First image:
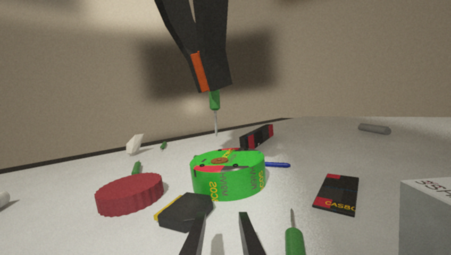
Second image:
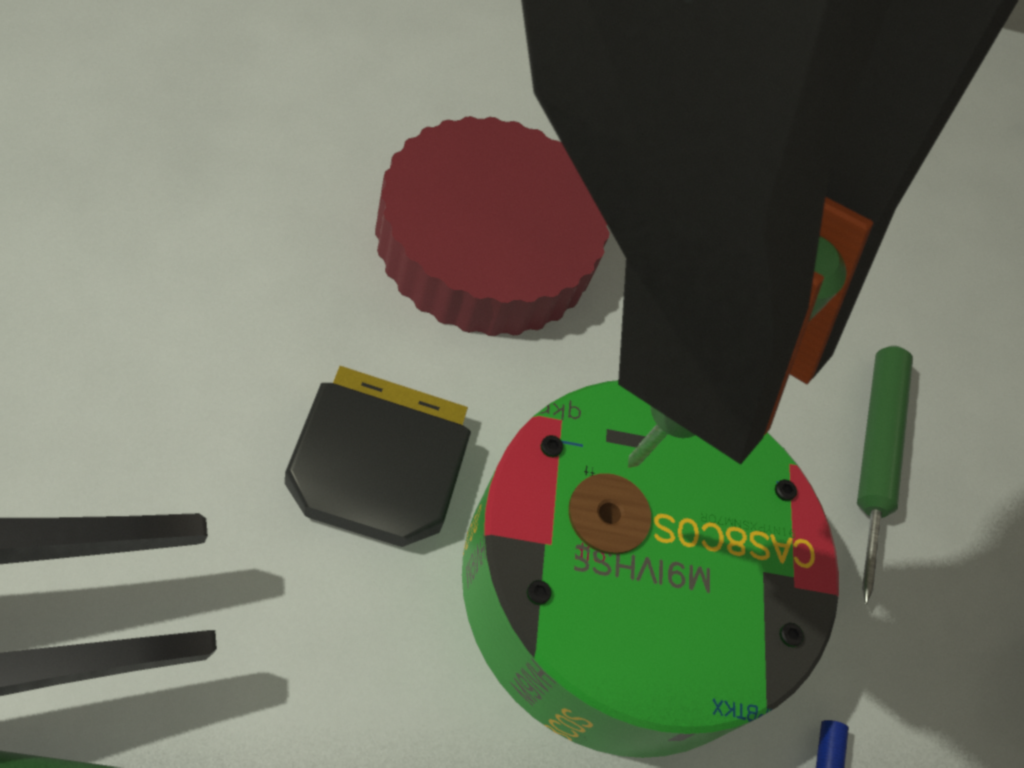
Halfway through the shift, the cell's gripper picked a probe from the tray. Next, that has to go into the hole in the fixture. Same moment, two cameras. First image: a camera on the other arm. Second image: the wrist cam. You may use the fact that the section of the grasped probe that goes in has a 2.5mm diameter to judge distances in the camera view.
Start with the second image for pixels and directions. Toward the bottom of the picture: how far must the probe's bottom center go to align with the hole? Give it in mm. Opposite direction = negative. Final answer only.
-0.9
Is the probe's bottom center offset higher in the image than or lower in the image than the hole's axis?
Lower
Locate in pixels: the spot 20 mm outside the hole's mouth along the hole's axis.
[642, 472]
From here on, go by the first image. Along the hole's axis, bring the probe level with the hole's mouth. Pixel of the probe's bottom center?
[219, 161]
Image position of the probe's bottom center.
[216, 136]
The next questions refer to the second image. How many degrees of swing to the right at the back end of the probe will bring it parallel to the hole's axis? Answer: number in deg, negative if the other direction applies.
0
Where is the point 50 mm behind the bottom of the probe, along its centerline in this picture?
[737, 344]
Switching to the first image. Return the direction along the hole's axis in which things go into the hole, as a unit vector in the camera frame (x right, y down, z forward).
[0.12, 0.98, 0.14]
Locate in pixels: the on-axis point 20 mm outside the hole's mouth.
[216, 139]
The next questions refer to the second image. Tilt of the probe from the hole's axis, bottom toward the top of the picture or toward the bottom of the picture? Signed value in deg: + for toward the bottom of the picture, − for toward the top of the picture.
-4
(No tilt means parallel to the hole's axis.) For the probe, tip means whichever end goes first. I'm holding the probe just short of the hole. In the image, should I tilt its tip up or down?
Down
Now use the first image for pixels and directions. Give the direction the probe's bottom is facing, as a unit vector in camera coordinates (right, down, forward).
[0.05, 0.99, 0.16]
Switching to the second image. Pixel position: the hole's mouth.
[610, 512]
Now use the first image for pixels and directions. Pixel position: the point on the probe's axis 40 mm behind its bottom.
[214, 92]
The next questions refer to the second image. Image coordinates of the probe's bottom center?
[628, 466]
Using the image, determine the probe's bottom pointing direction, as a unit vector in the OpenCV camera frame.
[-0.21, 0.41, 0.89]
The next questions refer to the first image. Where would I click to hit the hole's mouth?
[219, 160]
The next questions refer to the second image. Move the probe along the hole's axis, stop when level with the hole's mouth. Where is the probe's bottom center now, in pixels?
[592, 514]
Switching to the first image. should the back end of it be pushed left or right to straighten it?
left
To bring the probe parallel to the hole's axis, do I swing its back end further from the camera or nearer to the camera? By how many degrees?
Further, 1 degree
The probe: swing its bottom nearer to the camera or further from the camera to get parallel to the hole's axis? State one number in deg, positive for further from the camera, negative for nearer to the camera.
-1
